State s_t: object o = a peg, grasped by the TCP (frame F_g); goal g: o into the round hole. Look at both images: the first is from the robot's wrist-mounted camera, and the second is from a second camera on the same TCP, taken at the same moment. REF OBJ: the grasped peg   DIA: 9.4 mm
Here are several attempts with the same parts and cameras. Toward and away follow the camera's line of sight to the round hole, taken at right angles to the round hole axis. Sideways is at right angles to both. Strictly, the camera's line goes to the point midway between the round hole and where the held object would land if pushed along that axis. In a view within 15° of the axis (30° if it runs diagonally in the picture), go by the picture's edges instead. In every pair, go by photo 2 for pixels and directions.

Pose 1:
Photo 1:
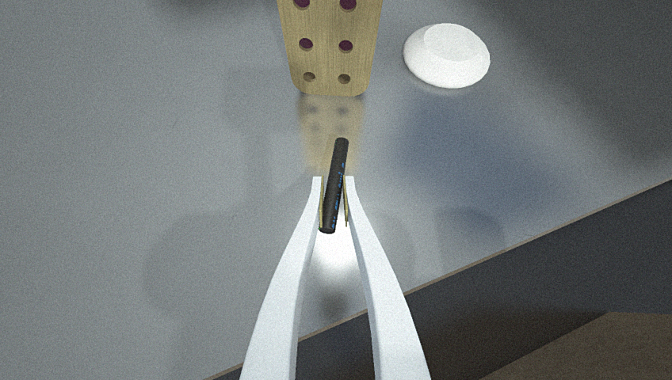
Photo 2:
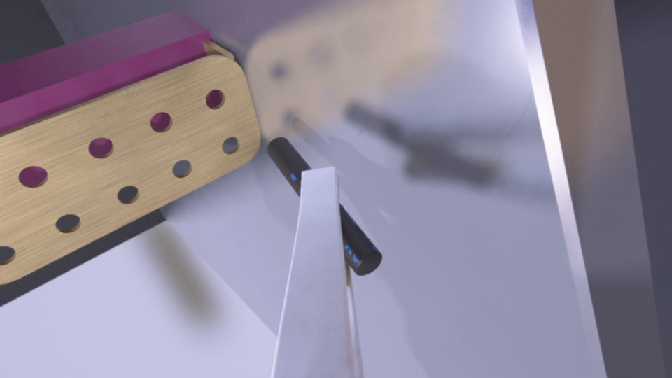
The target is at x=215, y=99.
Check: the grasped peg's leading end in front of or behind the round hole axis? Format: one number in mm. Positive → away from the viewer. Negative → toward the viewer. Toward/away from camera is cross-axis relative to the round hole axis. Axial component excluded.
-1.2
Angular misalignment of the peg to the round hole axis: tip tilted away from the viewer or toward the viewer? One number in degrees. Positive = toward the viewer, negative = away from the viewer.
0

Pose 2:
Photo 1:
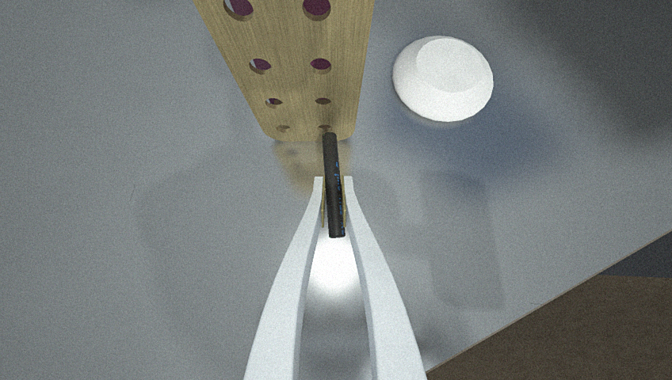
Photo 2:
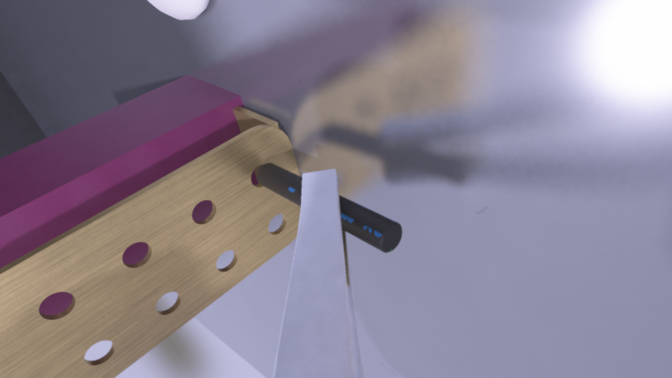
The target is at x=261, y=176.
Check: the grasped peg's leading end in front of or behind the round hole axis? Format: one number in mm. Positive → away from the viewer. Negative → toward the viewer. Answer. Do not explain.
-2.2
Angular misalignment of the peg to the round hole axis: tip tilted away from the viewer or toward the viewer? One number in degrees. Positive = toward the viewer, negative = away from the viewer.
-4

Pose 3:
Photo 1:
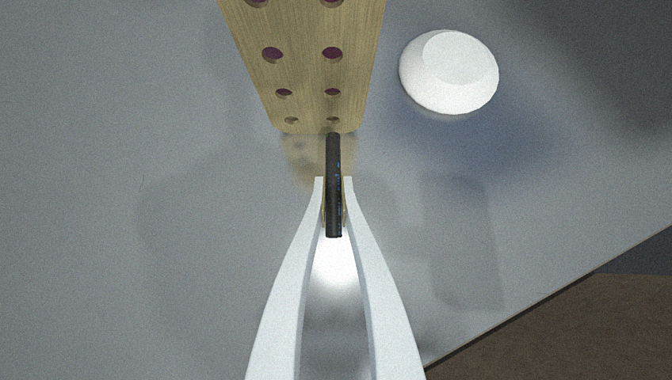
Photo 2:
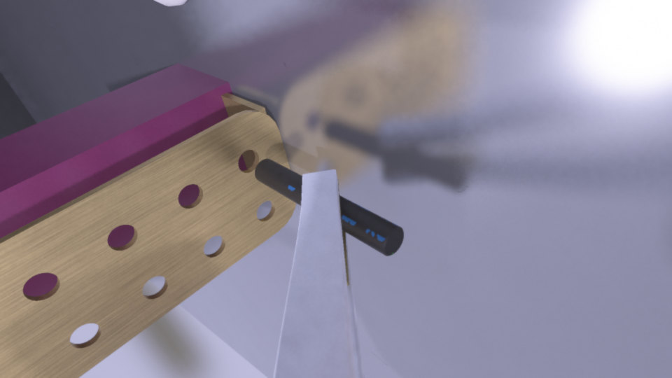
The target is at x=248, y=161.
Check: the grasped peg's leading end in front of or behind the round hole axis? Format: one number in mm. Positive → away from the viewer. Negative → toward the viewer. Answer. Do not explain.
0.0
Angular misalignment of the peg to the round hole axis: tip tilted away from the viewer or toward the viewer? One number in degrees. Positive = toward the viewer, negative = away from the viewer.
0

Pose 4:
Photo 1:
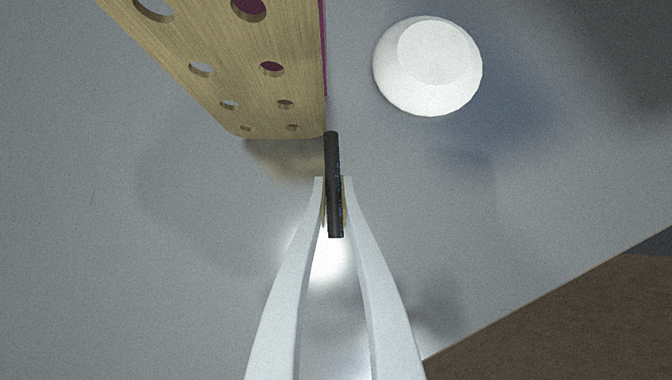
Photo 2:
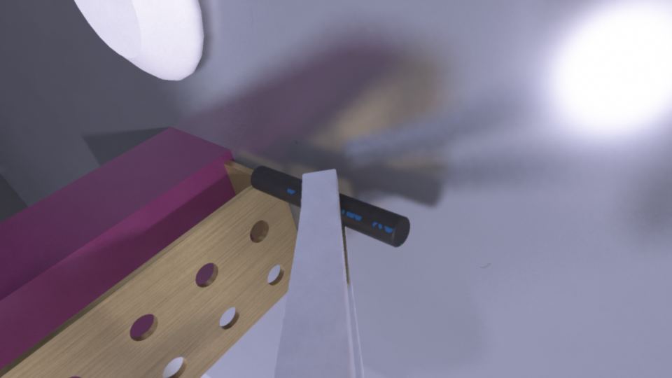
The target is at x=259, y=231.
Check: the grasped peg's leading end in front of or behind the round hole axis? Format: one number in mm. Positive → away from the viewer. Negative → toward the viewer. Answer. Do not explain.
-13.5
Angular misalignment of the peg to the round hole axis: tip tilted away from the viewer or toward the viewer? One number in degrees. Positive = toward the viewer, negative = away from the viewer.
-2

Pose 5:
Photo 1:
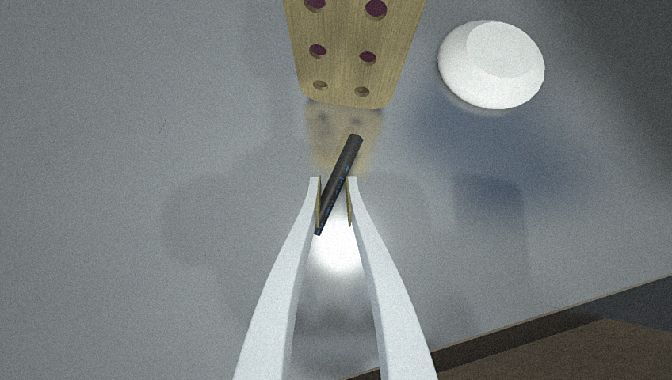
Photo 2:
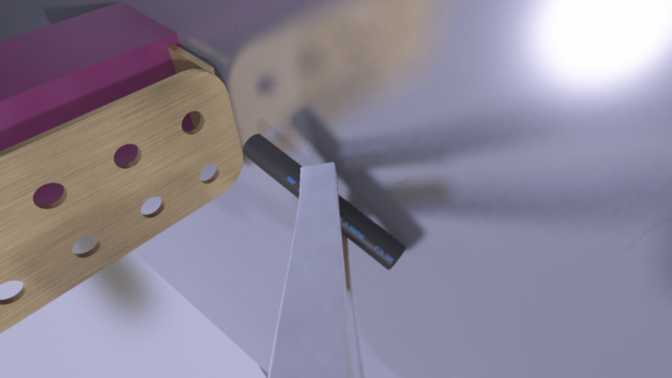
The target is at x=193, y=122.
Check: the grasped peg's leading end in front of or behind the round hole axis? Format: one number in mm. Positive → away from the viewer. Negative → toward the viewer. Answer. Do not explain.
+2.2
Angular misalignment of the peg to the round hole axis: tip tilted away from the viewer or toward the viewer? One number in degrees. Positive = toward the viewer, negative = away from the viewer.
+16

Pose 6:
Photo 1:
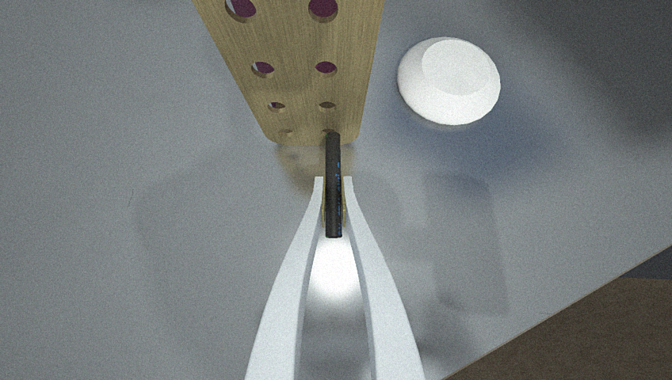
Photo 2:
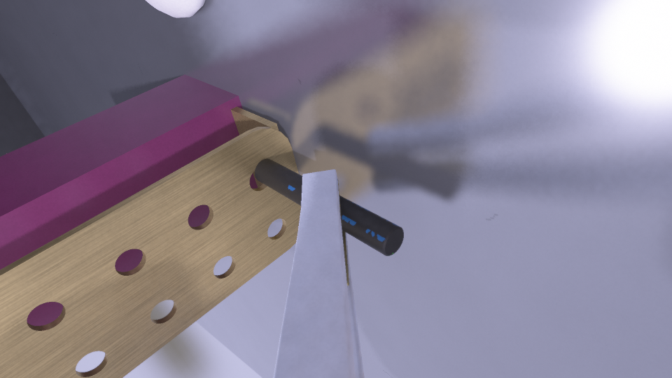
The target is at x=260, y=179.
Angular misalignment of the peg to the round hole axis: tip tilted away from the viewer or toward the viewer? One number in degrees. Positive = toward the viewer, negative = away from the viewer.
0
